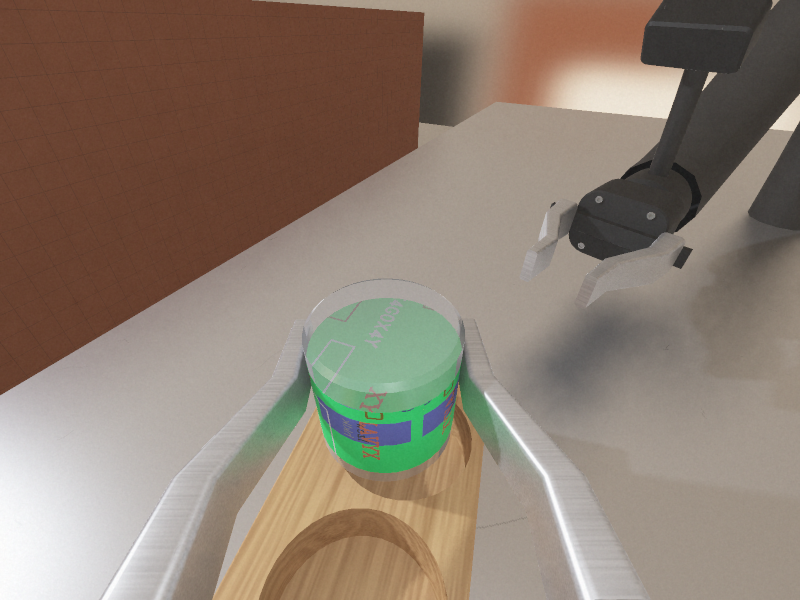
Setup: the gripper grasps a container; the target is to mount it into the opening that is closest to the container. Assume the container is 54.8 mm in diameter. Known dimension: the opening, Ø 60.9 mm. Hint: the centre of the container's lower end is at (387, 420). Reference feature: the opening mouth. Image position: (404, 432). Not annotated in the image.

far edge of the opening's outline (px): (404, 381)
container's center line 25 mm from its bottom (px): (386, 383)
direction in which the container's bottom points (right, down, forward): [0.00, 0.77, 0.63]
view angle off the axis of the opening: 34.7°
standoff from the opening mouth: 11.4 mm
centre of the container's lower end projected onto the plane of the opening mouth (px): (387, 436)
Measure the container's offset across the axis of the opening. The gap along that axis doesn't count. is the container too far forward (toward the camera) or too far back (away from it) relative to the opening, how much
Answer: too far forward, 2.0 mm
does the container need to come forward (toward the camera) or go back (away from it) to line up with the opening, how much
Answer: back, 2.0 mm
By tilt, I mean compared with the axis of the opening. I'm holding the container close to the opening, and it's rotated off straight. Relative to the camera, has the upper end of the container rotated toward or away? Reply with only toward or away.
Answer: toward
